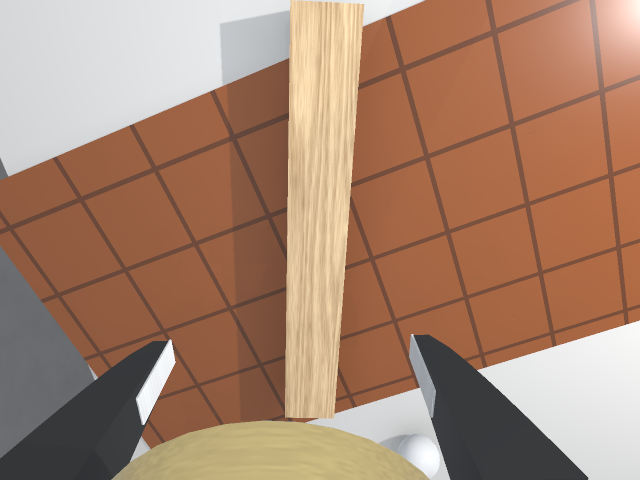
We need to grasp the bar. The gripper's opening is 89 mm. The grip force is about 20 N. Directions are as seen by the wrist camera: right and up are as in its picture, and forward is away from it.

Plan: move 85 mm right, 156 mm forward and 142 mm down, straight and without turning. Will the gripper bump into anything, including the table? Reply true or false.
false

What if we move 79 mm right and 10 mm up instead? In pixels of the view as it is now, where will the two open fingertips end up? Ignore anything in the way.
(383, 325) and (618, 319)

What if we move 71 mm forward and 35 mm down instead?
(221, 376) and (380, 372)
